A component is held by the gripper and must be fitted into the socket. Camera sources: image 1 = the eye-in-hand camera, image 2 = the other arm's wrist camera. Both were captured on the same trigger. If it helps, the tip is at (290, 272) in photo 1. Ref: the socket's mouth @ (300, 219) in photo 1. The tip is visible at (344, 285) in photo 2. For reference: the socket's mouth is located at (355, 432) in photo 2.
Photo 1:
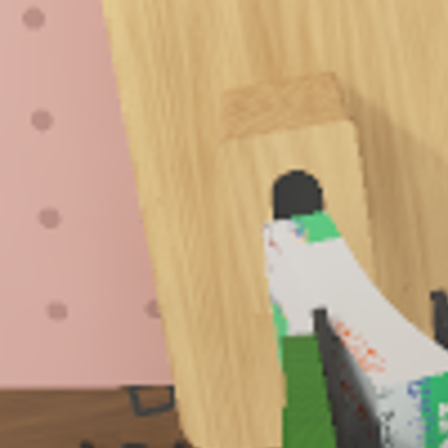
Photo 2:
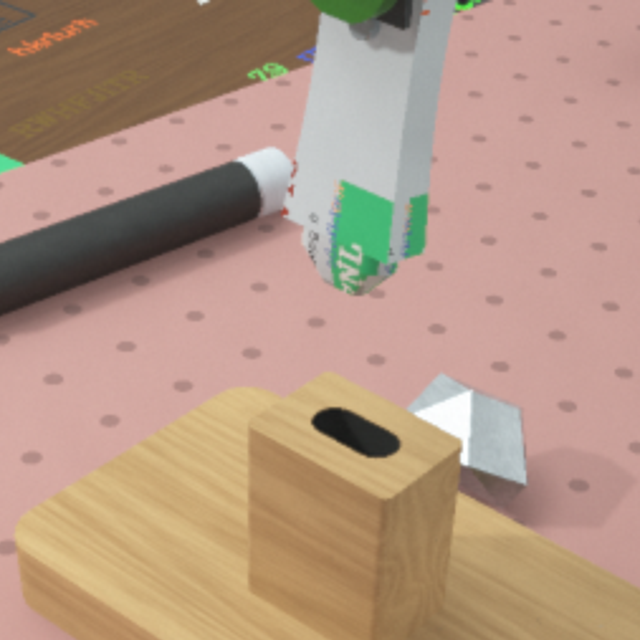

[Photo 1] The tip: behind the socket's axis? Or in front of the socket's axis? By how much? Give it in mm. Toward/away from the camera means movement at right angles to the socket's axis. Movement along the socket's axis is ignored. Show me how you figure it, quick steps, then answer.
Photo 1: tip at (290, 272), socket at (300, 219)
Photo 2: tip at (344, 285), socket at (355, 432)
Let g be the gap along the axis, d the offset away from photo 1's camera, and s the offset to the right in photo 1
s ≈ -2.4 mm
In photo 1 it looks 7.1 mm out along the axis: 0.33 g + 0.95 d + 0.02 s = 7.1
In photo 2 it looks 21.8 mm out along the axis: 0.81 g - 0.37 d + 0.46 s = 21.8
Solving: g = 27.4 mm, d = -2.0 mm
So: In front, 2.0 mm

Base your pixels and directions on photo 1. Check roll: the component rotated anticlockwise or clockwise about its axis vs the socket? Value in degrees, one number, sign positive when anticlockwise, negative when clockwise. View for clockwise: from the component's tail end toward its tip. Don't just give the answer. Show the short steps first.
Across its tip, its midline runs from (277, 274) to (303, 269)
Matched to the socket, that would run from (277, 275) to (303, 269)
So it's rolled about 2° clockwise
So: -2

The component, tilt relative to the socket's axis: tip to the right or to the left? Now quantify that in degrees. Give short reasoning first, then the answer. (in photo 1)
Tip at (290, 272)
50 mm back along its center line: (392, 419)
If it were straight, that would be at (308, 444)
The difference has a component of 86.6 px to the right
At about 9.77 px/mm, that's 86.6 / 9.77 = 8.9 mm
Its tail end leans asin(8.9 / 50) = 10° that way, so its tip points to the left
So: Left, 10 deg

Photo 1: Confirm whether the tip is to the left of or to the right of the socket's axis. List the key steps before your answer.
Tip at (290, 272), socket at (300, 219)
Gap along the axis ≈ 27.6 mm
Pushed straight in, it lands at (283, 210)
Its miss has a component of 15.0 px to the left
Scale that way ≈ 6.28 px/mm
Offset = 15.0 / 6.28 = 2.4 mm
So: Left

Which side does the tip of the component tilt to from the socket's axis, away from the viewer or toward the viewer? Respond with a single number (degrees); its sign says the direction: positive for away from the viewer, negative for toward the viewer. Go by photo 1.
1
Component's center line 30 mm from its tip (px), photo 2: (375, 84)
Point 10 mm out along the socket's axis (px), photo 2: (358, 381)
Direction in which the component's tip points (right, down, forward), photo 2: [-0.15, 0.81, 0.57]
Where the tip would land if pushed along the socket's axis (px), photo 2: (337, 433)
